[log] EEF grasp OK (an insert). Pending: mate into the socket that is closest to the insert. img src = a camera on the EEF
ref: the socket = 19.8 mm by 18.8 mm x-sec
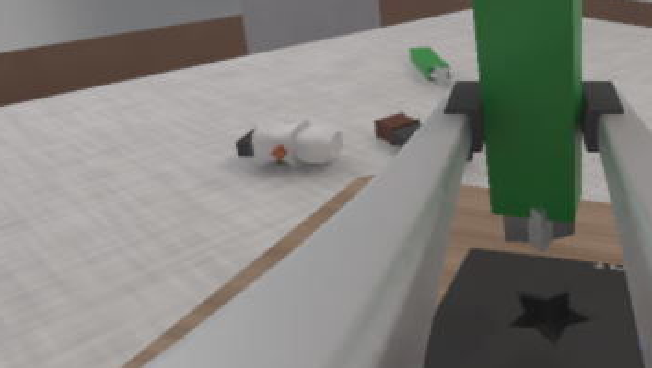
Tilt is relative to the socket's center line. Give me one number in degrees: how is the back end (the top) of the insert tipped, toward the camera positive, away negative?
+9°

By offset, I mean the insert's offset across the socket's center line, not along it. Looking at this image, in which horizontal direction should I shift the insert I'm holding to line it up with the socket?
To the right.

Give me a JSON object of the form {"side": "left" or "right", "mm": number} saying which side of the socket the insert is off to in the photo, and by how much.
{"side": "left", "mm": 2.3}

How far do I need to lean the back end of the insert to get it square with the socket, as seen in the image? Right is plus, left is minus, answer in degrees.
2°

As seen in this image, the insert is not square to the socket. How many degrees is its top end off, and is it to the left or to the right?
2 degrees, to the left
